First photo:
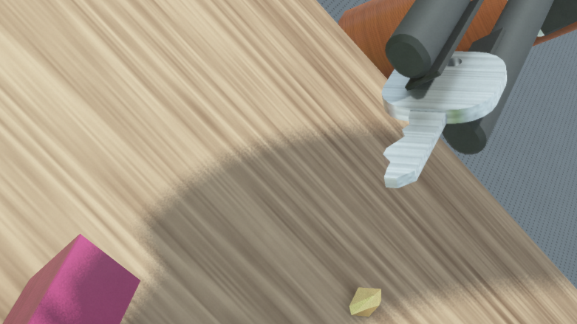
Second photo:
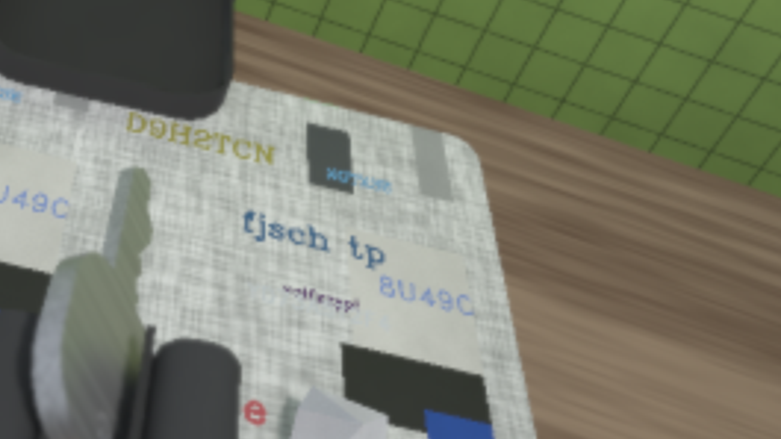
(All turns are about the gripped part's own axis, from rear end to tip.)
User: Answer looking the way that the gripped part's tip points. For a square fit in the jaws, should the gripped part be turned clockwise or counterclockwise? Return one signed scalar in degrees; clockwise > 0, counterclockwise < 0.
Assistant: 29
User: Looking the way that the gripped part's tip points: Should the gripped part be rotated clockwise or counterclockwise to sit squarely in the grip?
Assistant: Clockwise
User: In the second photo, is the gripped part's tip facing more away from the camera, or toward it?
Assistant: Away
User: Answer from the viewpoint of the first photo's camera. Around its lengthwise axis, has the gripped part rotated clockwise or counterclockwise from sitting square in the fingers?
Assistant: Clockwise
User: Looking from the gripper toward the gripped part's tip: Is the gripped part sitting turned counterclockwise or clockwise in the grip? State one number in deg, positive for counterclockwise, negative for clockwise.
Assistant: 29
